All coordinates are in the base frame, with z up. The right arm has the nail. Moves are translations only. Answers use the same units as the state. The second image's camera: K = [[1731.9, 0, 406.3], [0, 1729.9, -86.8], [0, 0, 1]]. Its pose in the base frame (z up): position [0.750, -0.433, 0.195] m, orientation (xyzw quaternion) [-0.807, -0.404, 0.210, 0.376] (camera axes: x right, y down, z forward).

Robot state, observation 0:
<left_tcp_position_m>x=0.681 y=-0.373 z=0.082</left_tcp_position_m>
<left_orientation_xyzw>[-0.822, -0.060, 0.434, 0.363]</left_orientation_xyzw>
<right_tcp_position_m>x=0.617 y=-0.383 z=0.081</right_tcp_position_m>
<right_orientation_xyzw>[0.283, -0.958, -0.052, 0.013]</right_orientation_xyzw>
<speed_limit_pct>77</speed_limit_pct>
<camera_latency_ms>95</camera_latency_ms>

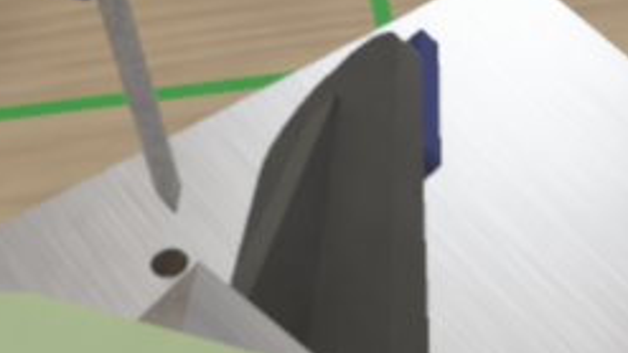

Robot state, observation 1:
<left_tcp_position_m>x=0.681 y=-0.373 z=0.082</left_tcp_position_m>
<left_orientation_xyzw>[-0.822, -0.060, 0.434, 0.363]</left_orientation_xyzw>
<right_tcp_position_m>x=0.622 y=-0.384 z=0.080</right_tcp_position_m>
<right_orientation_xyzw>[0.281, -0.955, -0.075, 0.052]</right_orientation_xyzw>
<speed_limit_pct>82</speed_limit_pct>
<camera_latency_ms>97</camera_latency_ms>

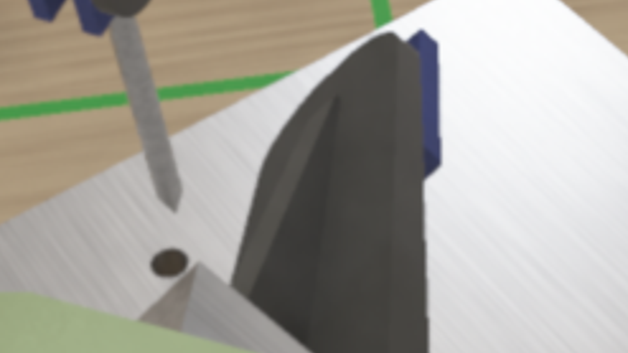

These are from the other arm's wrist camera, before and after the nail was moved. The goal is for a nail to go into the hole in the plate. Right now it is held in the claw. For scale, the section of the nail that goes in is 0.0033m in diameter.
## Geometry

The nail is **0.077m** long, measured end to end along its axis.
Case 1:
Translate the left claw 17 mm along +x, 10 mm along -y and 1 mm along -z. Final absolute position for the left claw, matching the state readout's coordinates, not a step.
x=0.698 y=-0.383 z=0.081

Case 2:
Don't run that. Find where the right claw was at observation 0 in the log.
x=0.617 y=-0.383 z=0.081
